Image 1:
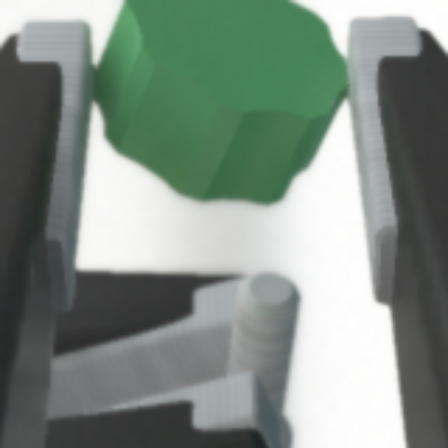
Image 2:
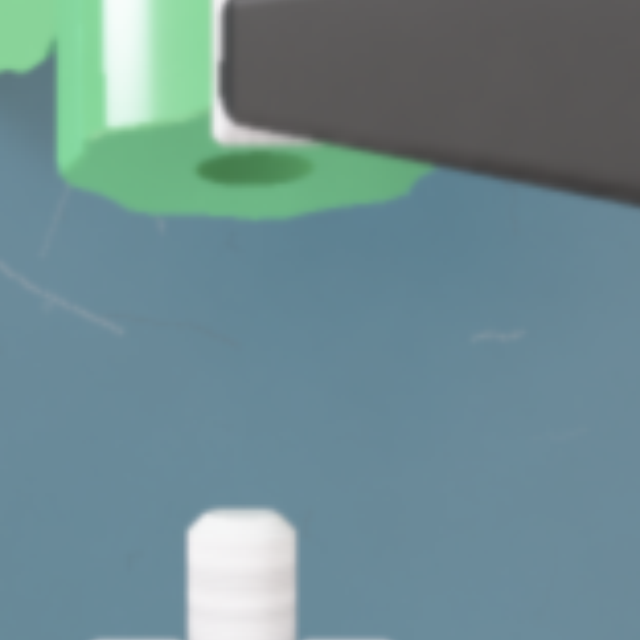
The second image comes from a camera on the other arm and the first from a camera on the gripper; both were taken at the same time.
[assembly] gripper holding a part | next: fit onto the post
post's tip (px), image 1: (270, 287)
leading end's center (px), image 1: (200, 124)
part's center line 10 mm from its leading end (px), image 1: (231, 57)
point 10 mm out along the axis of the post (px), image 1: (279, 228)
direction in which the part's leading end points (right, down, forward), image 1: [-0.36, 0.83, 0.43]
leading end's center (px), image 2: (254, 169)
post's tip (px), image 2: (242, 513)
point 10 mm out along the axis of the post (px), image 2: (242, 384)
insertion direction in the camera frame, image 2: [0.00, 0.99, 0.12]
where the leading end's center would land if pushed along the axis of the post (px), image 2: (254, 536)
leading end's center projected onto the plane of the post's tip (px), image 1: (183, 288)
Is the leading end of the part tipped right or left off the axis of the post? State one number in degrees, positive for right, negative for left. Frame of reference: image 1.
-16
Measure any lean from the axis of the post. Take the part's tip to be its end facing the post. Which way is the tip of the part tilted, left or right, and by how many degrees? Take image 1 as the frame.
Left, 16 degrees
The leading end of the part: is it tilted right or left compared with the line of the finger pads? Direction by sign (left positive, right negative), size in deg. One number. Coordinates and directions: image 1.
21
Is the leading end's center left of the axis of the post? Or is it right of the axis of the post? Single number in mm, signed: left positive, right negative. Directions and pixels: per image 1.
10.7
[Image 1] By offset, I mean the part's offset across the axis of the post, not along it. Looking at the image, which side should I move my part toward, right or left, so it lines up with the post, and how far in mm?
Right, 10.7 mm
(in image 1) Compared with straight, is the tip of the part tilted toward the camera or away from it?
The tip is tilted 3° toward the camera.
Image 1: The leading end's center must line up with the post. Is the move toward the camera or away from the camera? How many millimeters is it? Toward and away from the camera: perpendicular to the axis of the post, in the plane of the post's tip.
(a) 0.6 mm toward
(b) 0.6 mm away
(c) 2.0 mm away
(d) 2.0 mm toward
c
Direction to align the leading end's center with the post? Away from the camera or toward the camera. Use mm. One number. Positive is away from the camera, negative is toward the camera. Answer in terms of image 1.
2.0
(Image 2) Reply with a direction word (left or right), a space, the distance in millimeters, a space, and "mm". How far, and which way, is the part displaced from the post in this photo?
right 0.9 mm
